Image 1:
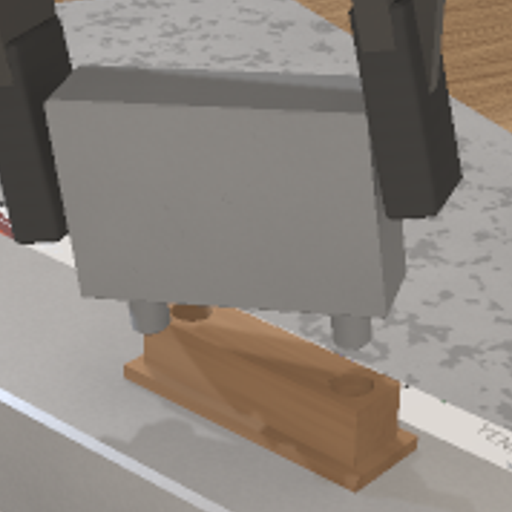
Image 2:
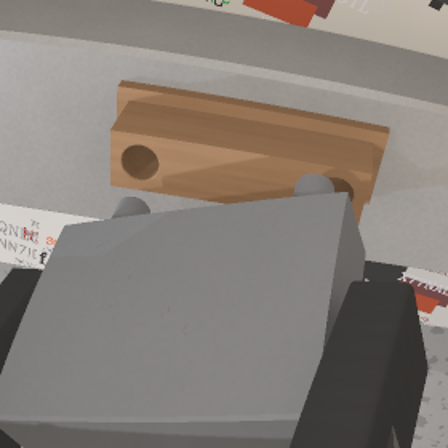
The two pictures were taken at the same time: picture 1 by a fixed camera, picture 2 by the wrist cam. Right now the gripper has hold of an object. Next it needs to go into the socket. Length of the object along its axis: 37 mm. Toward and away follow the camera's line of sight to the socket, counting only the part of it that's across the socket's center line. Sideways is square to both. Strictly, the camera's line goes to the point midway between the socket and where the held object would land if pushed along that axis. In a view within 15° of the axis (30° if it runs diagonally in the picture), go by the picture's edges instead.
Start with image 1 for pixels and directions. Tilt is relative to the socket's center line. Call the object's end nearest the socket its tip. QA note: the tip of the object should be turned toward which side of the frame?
Left

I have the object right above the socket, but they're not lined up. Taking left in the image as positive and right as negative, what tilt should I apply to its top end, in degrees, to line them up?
-8.2°

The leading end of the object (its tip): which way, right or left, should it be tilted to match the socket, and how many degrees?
Left, 8.2°

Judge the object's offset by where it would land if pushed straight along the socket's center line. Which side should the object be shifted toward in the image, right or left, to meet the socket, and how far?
Right, 2 mm

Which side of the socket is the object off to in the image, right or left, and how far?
Left, 2 mm

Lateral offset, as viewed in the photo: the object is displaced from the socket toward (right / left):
Left

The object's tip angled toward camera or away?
away

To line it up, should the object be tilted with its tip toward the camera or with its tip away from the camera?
Tilt it 4.1° with its tip toward the camera.

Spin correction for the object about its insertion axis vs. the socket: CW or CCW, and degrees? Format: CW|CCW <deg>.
CW 23.2

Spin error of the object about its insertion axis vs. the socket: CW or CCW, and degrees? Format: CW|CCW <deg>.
CCW 23.2
